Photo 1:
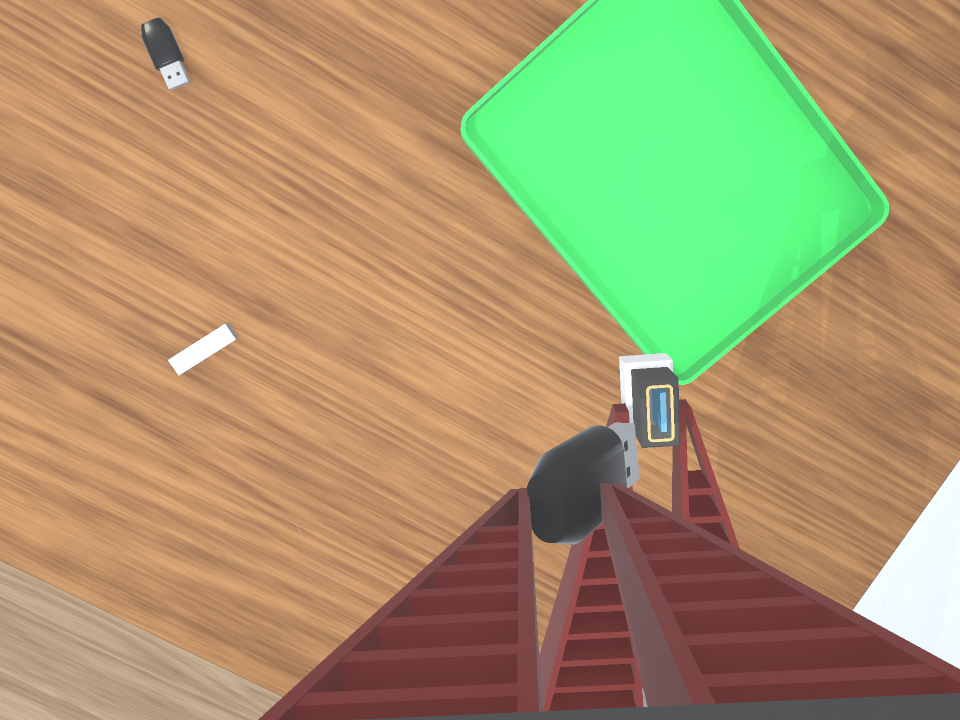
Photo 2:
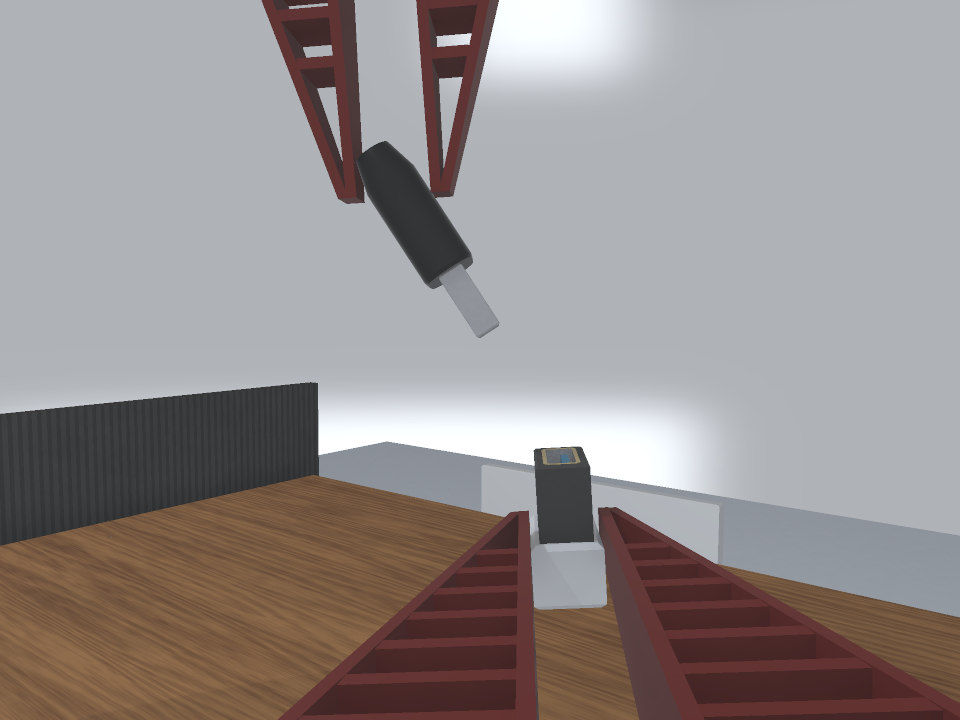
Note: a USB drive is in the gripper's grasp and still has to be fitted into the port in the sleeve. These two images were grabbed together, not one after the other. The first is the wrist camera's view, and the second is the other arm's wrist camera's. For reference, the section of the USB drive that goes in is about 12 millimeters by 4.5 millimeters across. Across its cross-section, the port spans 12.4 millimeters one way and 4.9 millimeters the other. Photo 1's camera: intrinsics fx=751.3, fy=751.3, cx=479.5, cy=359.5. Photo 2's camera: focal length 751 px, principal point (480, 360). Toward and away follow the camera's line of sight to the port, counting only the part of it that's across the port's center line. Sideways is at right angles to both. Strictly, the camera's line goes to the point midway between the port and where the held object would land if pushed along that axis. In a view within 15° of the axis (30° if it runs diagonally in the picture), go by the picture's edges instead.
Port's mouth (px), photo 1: (660, 413)
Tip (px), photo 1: (627, 450)
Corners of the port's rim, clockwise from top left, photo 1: (648, 388), (669, 387), (671, 438), (650, 439)
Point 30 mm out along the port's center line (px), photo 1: (689, 453)
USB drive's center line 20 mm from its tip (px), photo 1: (586, 480)
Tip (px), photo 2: (489, 331)
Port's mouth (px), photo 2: (560, 455)
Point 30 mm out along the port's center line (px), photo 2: (550, 285)
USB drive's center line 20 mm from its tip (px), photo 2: (426, 235)
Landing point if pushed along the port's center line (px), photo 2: (496, 460)
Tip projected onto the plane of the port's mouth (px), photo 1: (613, 421)
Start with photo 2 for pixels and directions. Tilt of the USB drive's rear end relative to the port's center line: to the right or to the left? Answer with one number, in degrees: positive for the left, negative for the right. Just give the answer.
30
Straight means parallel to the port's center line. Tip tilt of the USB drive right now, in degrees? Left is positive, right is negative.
-30°
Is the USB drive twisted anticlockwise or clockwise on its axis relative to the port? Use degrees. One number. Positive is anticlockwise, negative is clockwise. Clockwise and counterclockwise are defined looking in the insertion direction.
3
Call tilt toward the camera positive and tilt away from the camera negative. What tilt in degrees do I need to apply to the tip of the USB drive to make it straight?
-2°
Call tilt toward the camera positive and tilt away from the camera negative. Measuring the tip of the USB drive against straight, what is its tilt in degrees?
+2°
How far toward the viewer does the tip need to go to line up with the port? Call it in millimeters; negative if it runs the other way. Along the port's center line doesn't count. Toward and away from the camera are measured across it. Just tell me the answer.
-1.0
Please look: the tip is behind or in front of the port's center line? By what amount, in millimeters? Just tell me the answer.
1.0 mm in front
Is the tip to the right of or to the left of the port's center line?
Left
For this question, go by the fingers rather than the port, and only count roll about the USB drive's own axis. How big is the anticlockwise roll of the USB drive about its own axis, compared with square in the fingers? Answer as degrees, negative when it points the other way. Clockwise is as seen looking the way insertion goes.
2
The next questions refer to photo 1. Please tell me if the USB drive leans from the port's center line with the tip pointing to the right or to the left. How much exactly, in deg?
25° right
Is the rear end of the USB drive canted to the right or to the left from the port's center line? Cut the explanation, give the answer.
Left
